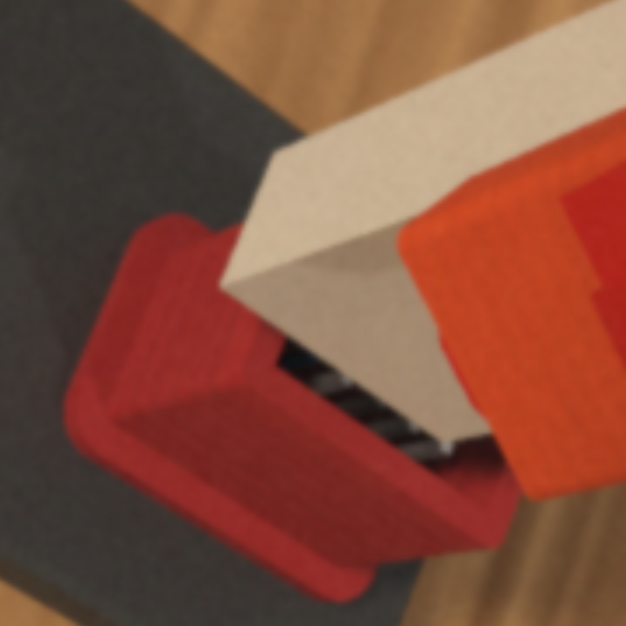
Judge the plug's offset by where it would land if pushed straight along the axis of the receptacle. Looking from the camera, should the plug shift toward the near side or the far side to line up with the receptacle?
Far side
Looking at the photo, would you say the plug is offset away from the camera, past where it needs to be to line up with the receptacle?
No
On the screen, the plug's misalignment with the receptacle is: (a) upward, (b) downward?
(a) upward
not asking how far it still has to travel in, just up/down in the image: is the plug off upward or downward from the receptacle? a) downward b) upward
b
